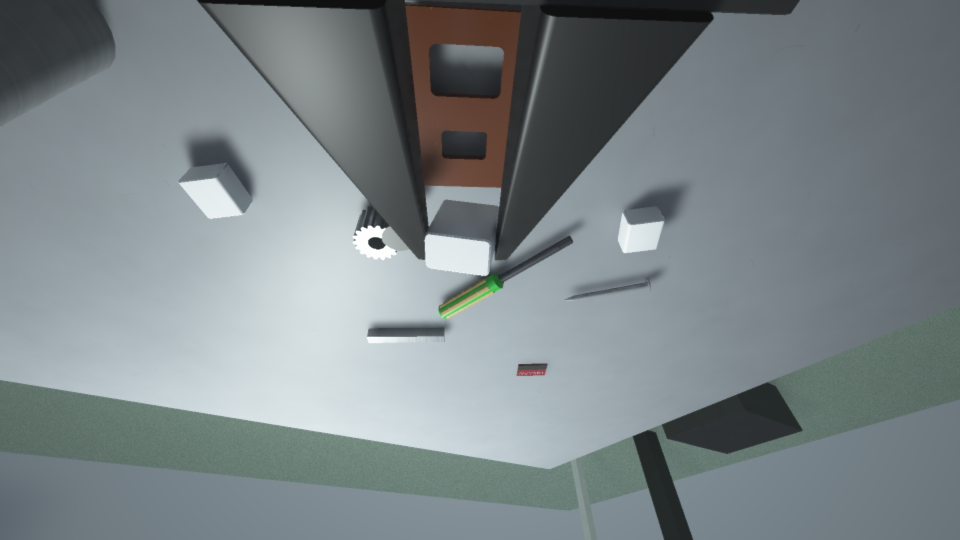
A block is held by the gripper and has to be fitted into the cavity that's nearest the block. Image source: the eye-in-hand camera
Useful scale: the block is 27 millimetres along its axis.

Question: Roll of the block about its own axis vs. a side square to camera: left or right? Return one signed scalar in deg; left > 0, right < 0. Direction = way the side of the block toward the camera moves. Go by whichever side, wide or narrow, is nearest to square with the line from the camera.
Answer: 16
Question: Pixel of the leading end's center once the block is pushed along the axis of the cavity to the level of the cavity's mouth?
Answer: (468, 139)
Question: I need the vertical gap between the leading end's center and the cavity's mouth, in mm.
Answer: 67.5 mm
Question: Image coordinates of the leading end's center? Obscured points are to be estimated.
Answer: (470, 219)
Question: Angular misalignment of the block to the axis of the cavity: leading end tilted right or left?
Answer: Right
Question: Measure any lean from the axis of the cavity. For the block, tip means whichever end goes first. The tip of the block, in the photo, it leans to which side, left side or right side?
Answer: right
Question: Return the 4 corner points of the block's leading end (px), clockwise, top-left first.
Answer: (444, 200), (499, 206), (496, 237), (444, 230)
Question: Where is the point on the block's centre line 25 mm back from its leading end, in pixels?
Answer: (458, 252)
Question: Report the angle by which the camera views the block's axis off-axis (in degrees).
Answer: 31°
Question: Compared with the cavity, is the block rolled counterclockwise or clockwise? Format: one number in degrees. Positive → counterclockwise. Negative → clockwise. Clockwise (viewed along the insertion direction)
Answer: 1
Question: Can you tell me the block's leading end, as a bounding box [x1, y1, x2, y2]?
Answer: [444, 200, 499, 237]
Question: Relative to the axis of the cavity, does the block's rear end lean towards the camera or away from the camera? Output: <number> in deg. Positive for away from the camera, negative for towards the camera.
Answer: -11
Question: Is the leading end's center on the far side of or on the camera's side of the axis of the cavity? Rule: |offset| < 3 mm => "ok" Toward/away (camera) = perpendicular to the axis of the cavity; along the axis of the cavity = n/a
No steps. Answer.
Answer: Camera's side
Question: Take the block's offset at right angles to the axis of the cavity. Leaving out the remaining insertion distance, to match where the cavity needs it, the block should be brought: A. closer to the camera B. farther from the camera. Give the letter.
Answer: B
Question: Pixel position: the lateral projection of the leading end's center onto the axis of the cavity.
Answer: (465, 226)
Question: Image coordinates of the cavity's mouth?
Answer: (464, 145)
